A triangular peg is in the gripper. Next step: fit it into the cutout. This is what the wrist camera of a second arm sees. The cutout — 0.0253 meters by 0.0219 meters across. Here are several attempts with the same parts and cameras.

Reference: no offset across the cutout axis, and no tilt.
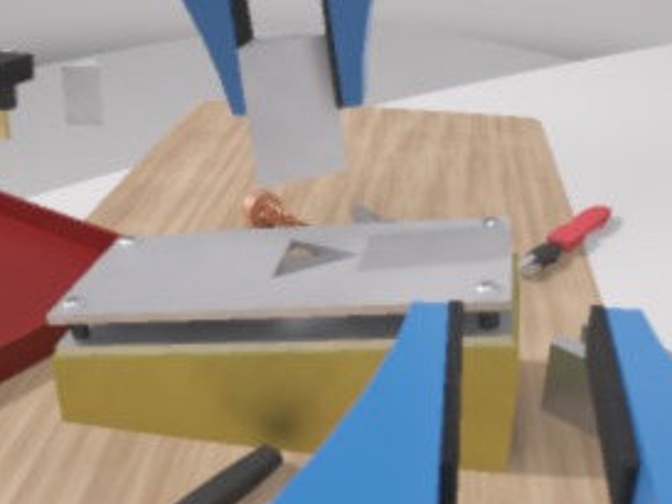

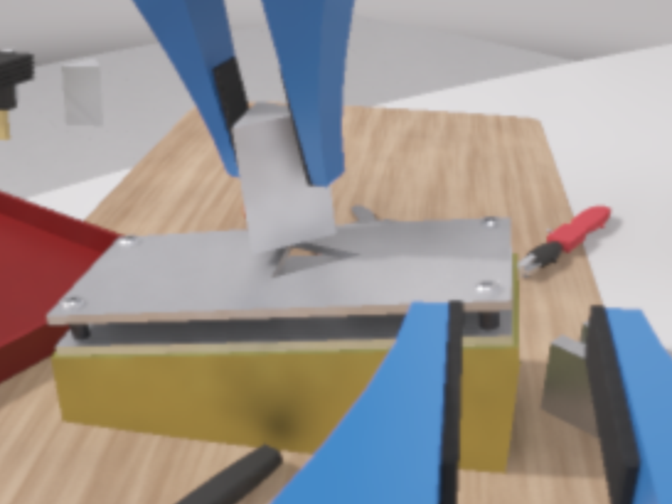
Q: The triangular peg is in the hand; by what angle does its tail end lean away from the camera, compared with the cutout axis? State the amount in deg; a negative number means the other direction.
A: -2

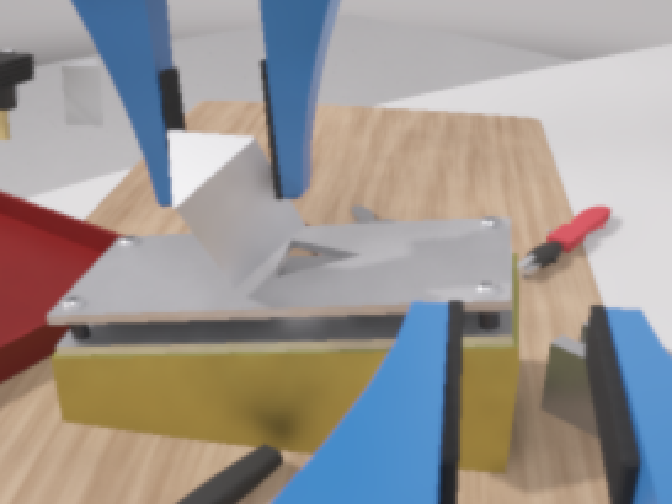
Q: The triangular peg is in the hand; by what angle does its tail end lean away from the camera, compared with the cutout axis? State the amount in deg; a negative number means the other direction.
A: -31
